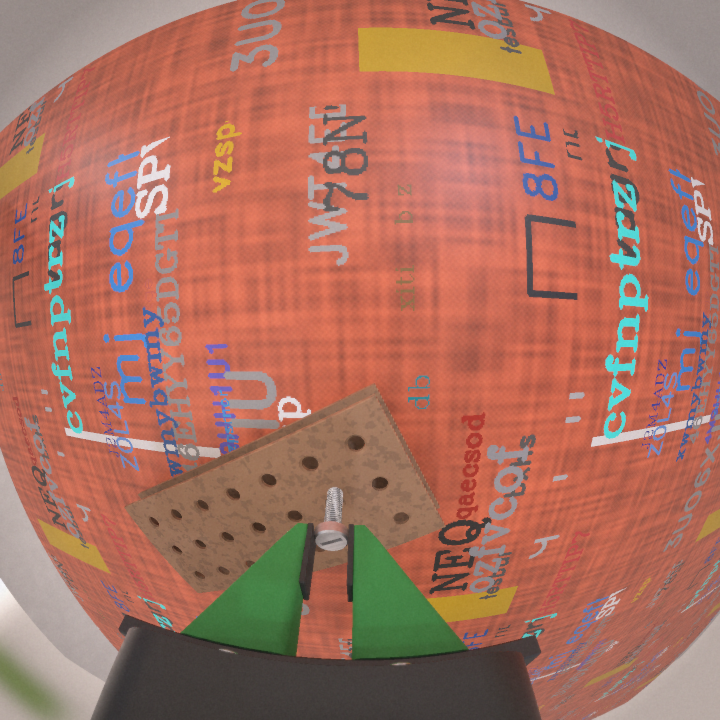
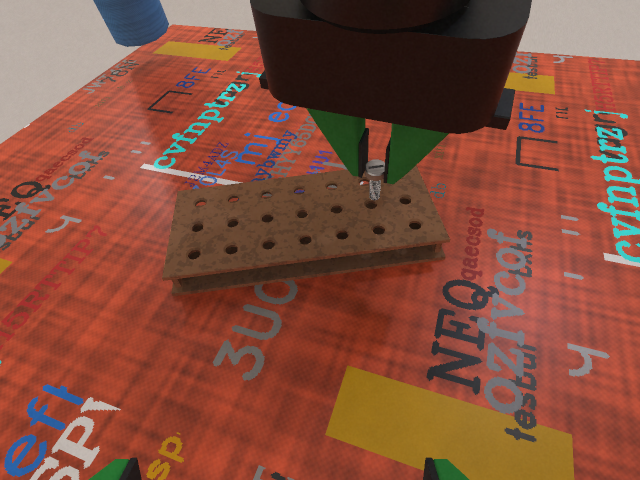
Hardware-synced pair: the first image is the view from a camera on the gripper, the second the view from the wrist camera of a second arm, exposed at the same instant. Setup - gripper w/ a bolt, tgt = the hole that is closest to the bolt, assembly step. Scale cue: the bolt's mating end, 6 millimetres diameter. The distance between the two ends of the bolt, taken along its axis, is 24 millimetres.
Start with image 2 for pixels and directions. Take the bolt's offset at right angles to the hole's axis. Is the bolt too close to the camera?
No.

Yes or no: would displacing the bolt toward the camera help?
Yes

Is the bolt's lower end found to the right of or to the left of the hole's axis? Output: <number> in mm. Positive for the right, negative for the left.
1.6

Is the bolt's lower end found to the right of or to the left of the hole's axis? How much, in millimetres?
Right, 1.6 mm

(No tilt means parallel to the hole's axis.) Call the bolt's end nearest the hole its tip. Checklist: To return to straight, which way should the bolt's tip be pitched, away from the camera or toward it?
The tip should be pitched 9° toward the camera.
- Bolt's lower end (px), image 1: (335, 492)
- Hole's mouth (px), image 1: (335, 503)
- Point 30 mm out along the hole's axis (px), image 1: (325, 557)
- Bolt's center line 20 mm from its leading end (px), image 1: (331, 532)
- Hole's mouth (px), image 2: (371, 203)
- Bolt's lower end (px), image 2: (374, 196)
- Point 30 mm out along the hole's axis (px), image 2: (373, 159)
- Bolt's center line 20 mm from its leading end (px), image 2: (375, 172)
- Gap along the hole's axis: 0.5 mm
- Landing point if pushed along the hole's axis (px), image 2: (374, 197)
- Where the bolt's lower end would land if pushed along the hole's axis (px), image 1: (335, 491)
